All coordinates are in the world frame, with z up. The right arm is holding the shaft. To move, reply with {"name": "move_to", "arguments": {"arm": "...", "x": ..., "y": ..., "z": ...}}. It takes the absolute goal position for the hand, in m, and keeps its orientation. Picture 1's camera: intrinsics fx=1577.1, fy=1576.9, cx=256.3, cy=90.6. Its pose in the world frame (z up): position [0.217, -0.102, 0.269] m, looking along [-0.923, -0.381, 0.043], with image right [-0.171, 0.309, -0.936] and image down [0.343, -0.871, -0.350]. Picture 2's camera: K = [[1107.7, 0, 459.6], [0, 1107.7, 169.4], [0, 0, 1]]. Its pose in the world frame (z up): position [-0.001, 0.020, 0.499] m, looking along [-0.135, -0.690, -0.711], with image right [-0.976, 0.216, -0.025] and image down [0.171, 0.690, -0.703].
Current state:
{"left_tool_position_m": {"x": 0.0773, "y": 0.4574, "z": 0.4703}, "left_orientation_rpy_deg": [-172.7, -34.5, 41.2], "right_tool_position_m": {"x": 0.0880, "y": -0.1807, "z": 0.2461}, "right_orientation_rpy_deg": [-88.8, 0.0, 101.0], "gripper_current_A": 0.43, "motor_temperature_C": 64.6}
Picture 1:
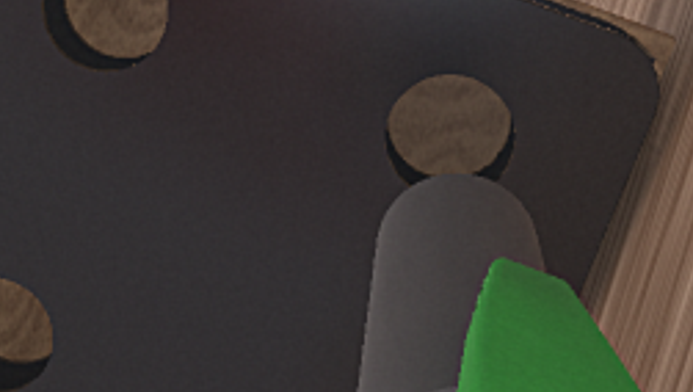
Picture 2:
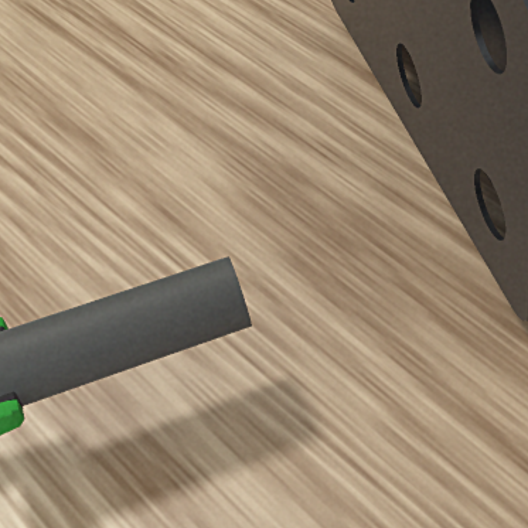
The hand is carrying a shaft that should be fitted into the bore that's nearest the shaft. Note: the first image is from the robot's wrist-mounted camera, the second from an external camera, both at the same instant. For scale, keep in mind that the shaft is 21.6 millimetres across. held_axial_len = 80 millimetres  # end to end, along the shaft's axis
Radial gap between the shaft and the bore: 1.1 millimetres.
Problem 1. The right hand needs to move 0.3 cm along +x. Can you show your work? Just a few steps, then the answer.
Now at {"x": 0.0880, "y": -0.1807, "z": 0.2461}
Move by {"x": 0.0030, "y": 0.0000, "z": 0.0000}
x: 0.0880 + 0.0030 = 0.0910
y: -0.1807 + 0.0000 = -0.1807
z: 0.2461 + 0.0000 = 0.2461
Final answer: {"name": "move_to", "arguments": {"arm": "right", "x": 0.0910, "y": -0.1807, "z": 0.2461}}
